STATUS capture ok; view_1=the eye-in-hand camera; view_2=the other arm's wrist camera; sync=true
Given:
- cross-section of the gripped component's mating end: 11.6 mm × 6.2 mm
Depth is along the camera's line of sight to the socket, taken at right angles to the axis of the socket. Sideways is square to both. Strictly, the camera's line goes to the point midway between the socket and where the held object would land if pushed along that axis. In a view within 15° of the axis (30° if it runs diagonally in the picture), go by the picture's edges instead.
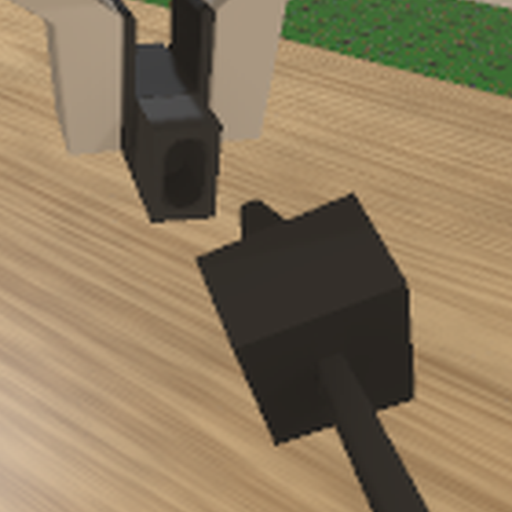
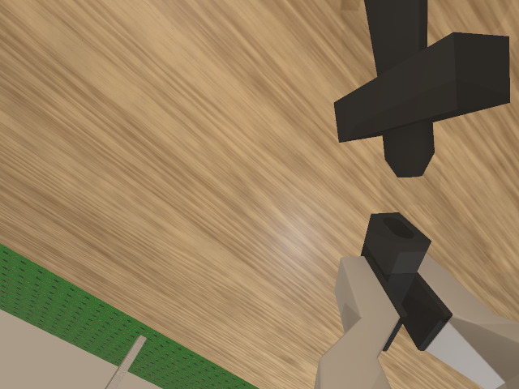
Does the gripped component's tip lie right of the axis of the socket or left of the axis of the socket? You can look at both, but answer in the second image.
left
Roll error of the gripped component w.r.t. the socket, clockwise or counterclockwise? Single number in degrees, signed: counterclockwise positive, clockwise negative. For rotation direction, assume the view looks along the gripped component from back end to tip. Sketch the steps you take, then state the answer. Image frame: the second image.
Across its tip, its midline runs from (398, 176) to (421, 176)
Matched to the socket, that would run from (402, 175) to (417, 176)
So it's rolled about 23° counterclockwise
Answer: 23
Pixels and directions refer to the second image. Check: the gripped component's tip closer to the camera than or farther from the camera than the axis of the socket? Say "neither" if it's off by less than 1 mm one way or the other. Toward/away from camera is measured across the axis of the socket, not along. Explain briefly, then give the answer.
The second image: tip at (409, 176), socket at (397, 225)
The first image: tip at (252, 213), socket at (185, 176)
Let g be the gap along the axis, d the offset away from the second image's camera, and s the offset to the right in the second image
s ≈ -1.3 mm
In the second image it looks 14.3 mm out along the axis: 0.84 g + 0.54 d + 0.01 s = 14.3
In the first image it looks 5.4 mm across the axis (right is positive): -0.92 d - 0.39 s = 5.4
Solving: g = 20.5 mm, d = -5.3 mm
Answer: closer
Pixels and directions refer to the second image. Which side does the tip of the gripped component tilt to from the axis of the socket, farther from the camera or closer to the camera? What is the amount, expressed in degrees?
closer, 12°
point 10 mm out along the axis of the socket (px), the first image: (200, 203)
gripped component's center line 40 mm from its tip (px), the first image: (382, 479)
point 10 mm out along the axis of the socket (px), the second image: (406, 201)
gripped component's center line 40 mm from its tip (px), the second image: (396, 22)
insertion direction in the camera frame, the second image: [0.08, 0.88, 0.48]
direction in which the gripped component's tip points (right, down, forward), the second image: [0.18, 0.98, 0.12]
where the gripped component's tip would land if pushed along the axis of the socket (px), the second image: (390, 232)
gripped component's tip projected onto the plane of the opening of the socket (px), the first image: (214, 154)
